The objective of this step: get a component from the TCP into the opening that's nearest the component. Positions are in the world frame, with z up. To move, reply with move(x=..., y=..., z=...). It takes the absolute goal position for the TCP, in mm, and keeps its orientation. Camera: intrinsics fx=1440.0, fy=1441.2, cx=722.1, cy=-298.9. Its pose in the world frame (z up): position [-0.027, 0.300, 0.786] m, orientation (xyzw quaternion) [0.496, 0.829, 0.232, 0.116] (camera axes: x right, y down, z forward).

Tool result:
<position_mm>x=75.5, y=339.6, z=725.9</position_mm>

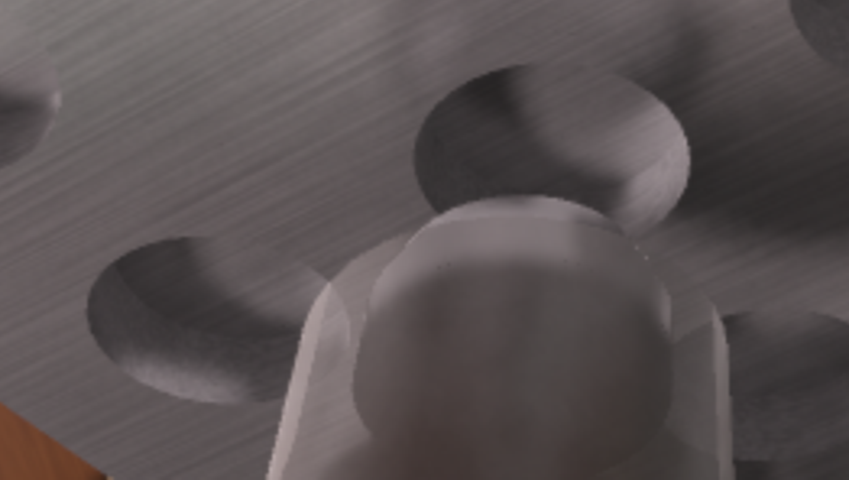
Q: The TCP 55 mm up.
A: move(x=75.5, y=339.6, z=780.9)
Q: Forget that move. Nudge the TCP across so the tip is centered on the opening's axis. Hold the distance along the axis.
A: move(x=73.9, y=340.7, z=725.9)
